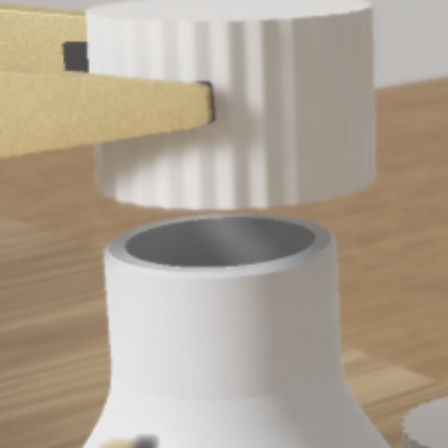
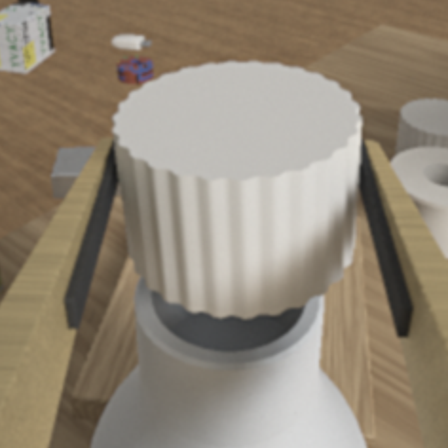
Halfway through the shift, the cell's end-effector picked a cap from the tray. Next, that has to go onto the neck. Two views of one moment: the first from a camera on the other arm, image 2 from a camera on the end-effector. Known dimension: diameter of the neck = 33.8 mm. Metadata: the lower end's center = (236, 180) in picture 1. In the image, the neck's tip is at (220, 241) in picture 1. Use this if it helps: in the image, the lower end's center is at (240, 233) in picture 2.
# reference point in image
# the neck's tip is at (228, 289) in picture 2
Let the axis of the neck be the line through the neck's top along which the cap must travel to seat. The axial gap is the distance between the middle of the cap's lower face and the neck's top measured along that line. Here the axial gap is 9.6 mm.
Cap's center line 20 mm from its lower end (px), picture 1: (231, 40)
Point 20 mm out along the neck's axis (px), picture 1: (213, 106)
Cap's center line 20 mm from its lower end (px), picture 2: (236, 136)
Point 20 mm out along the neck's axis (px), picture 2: (228, 197)
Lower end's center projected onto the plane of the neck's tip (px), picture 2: (240, 276)
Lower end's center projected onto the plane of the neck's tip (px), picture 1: (239, 245)

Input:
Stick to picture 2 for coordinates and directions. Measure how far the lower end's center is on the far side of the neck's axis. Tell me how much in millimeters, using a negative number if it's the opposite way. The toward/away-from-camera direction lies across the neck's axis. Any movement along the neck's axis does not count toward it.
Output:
4

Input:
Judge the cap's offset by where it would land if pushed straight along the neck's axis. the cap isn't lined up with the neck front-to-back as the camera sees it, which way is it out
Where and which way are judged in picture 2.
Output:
back, away from the camera

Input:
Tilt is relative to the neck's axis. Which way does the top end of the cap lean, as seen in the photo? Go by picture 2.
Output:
Left

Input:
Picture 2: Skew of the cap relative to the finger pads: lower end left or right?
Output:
Right

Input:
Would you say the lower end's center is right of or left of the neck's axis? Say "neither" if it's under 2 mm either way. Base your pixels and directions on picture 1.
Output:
Right
